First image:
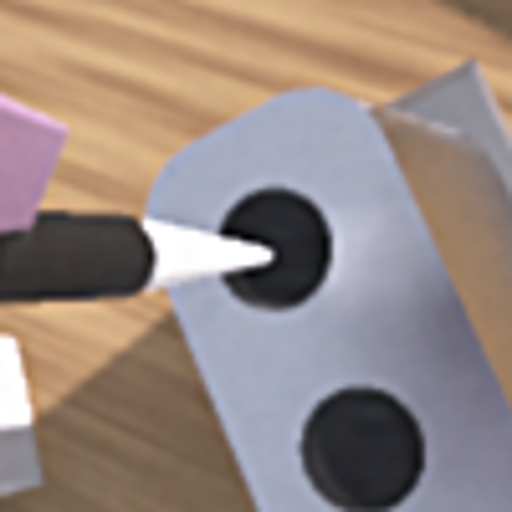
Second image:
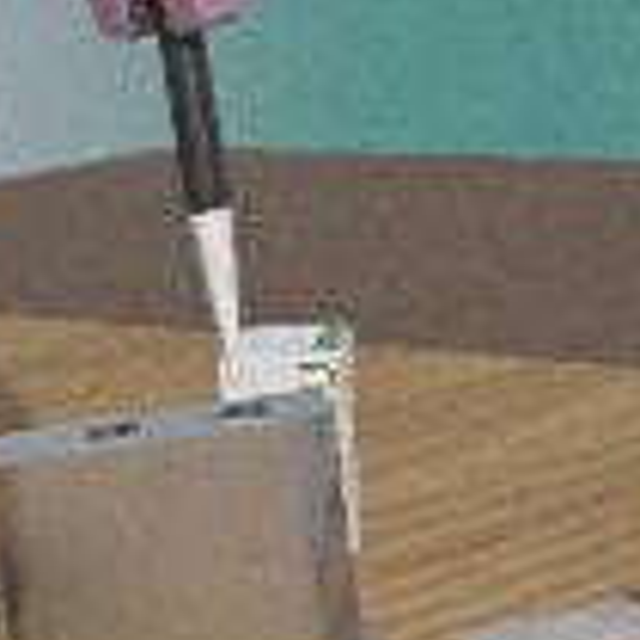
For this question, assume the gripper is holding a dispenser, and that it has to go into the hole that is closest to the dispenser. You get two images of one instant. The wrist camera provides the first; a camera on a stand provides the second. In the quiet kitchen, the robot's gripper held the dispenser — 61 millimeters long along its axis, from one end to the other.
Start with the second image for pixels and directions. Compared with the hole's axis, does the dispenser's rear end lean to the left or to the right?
Left
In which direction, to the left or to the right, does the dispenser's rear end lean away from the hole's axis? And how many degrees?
Left, 2 degrees
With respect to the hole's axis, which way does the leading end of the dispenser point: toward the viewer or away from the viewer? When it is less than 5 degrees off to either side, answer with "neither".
neither
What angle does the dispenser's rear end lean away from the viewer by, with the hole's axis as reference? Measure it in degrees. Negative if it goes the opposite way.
1
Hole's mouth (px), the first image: (273, 249)
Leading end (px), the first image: (263, 256)
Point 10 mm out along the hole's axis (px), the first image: (226, 245)
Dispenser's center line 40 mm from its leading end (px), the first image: (29, 256)
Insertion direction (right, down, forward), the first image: [0.53, 0.03, 0.85]
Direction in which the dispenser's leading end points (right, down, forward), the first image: [0.53, 0.00, 0.85]
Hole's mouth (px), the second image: (245, 410)
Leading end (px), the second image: (240, 400)
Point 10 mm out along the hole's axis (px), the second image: (235, 338)
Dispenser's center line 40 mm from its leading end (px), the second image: (192, 107)
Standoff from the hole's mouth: 1.4 mm
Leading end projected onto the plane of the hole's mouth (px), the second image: (242, 410)
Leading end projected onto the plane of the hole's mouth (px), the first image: (269, 257)
